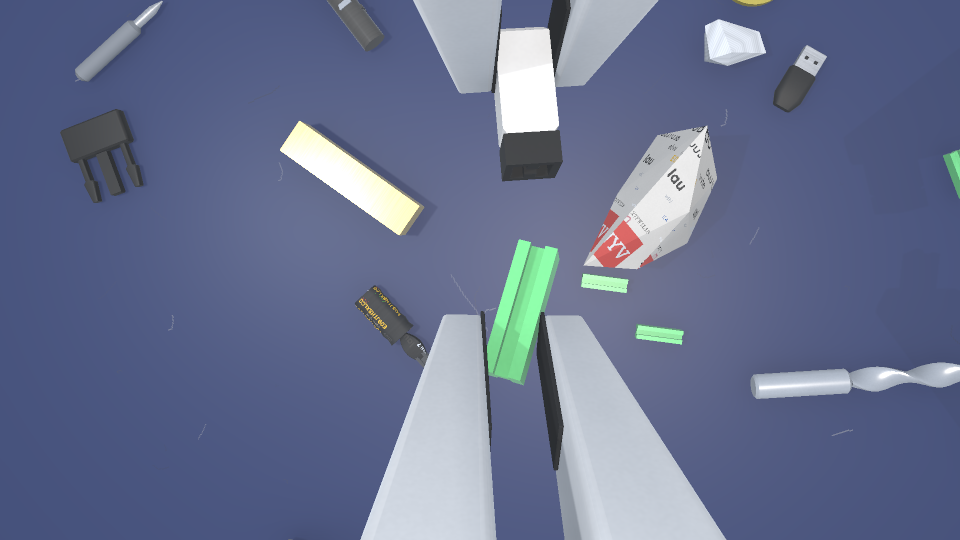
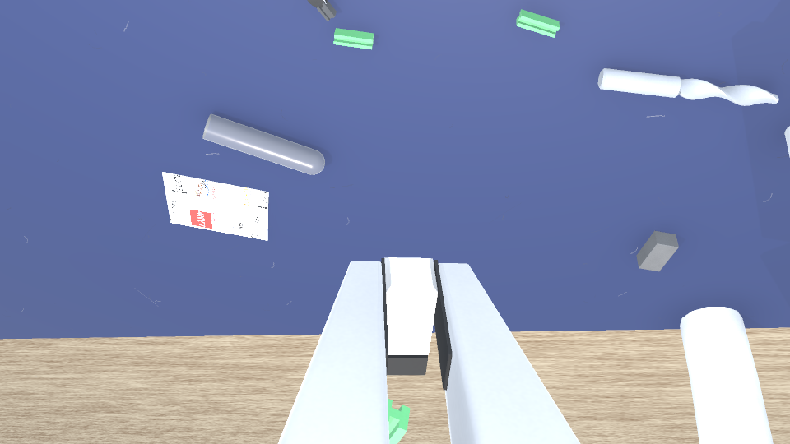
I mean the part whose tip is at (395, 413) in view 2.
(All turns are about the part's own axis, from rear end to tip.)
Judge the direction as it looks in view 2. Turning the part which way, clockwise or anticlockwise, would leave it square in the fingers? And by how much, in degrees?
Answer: 12° anticlockwise

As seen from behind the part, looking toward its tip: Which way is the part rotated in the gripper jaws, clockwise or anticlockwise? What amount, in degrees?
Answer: 12° anticlockwise

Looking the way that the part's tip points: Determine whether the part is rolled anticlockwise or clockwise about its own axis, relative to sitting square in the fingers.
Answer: Anticlockwise

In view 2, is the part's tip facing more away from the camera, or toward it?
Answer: Toward

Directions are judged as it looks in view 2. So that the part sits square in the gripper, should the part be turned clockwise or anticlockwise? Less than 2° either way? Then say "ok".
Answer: Anticlockwise
